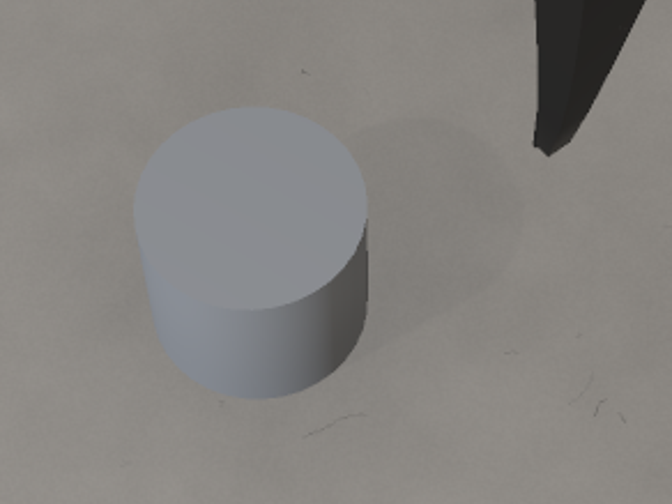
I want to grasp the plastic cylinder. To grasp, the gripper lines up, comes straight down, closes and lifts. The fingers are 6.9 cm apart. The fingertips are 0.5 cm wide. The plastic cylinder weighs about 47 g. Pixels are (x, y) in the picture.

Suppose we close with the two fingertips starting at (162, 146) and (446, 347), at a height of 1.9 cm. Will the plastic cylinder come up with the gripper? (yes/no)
yes
